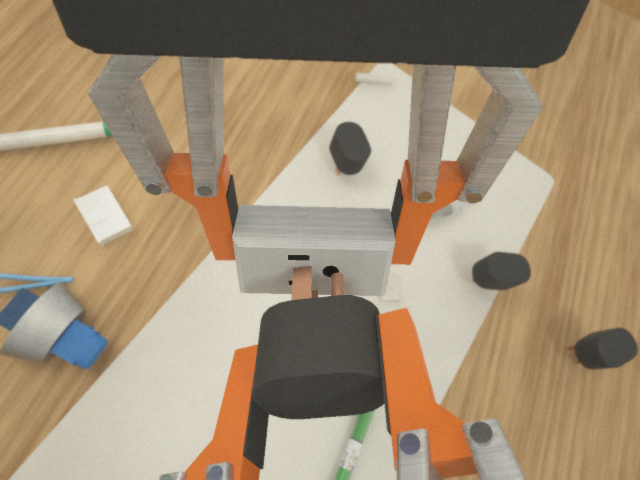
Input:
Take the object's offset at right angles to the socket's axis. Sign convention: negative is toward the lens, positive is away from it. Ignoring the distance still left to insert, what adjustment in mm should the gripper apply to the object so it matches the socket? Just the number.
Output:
-2.2

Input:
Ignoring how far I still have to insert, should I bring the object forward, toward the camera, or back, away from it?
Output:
I should bring it forward.

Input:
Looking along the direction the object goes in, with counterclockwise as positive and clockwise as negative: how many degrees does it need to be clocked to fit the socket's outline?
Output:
-11°

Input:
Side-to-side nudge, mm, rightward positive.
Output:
-2.5 mm

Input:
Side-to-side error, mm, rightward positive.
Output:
2.5 mm

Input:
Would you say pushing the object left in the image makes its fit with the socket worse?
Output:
No
